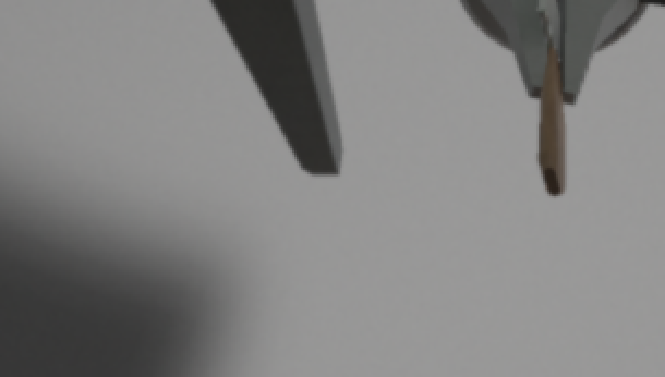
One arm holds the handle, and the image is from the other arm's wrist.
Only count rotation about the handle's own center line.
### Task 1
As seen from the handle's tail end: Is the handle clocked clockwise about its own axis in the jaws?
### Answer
Yes
